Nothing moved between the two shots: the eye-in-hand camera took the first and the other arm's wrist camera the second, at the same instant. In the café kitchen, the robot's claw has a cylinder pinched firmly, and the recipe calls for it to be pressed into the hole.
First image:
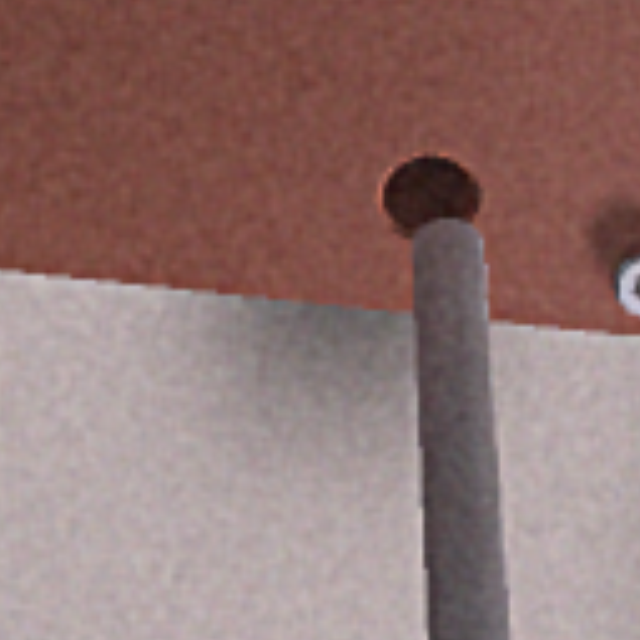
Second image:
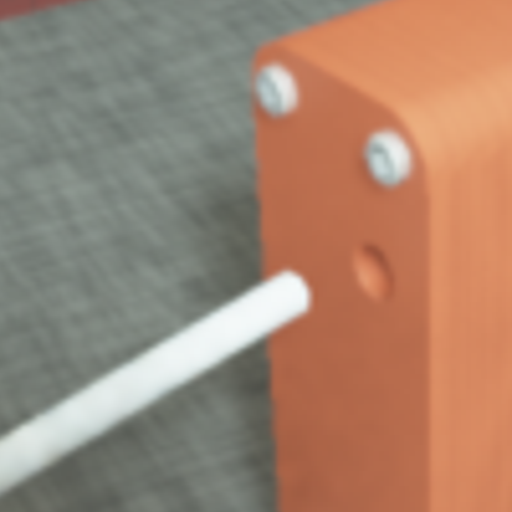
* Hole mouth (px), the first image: (428, 198)
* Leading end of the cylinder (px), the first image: (447, 246)
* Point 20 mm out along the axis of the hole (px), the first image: (457, 395)
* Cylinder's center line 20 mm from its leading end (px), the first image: (460, 486)
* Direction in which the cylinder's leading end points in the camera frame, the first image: [-0.08, -0.78, 0.62]
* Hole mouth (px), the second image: (374, 272)
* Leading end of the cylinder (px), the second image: (293, 292)
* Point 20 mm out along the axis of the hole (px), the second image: (220, 342)
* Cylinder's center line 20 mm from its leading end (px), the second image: (147, 378)
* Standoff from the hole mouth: 8.8 mm
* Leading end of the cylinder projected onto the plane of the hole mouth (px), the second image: (359, 262)
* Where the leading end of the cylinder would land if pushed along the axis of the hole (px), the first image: (435, 165)

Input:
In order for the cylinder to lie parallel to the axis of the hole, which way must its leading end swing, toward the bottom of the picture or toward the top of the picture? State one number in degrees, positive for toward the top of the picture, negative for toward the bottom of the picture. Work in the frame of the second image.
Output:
-5.2

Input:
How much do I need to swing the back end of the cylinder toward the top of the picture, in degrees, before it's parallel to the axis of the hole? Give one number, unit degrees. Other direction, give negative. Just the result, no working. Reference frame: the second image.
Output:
5.2

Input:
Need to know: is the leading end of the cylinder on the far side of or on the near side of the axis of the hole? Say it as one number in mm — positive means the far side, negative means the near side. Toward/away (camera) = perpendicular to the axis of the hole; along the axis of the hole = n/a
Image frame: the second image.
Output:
2.0

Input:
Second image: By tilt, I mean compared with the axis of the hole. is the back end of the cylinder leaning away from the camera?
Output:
no

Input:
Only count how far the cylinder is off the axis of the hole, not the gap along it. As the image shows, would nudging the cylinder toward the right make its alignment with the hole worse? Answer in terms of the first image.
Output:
Yes

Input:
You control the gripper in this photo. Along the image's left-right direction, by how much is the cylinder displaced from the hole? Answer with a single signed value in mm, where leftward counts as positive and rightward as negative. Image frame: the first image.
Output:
-0.7 mm

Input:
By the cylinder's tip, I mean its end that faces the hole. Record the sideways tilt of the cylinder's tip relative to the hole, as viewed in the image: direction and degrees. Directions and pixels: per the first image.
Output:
Right, 3.6°

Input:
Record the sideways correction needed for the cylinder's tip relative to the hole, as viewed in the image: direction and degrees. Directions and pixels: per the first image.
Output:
Left, 3.6°
